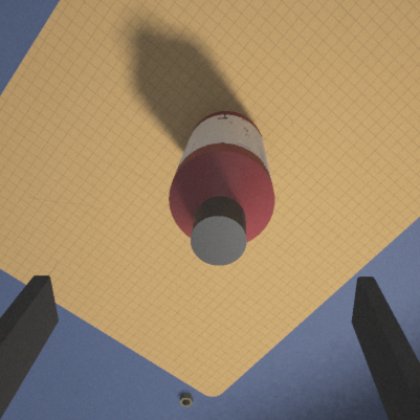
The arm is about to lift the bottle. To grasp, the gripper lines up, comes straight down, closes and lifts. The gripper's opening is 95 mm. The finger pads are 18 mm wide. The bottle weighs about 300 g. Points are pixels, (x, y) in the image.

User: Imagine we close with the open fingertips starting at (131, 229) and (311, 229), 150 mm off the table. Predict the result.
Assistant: It's held firmly, and lifts cleanly.
